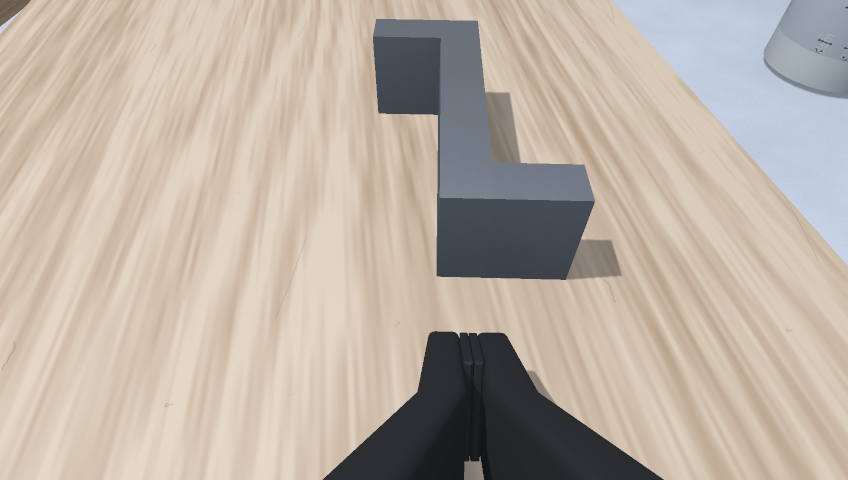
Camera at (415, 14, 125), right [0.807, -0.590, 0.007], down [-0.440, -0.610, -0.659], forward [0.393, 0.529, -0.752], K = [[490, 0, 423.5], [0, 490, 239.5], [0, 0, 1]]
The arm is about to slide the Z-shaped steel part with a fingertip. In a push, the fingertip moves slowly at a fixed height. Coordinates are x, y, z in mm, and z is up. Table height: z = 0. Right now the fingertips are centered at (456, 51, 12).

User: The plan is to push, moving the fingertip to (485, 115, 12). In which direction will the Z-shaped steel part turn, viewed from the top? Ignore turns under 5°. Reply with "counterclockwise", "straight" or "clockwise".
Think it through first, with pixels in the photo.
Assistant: The push goes from (466, 376) to (413, 187).
In the photo, it goes mostly up.
The center of mass is at (459, 133). Projected to the push's height, it's at (458, 145).
The push's line passes left of the center of mass.
Pushing up, left of the center of mass, turns it clockwise.
Answer: clockwise

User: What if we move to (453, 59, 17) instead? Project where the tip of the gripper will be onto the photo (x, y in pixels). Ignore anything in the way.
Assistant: (438, 350)
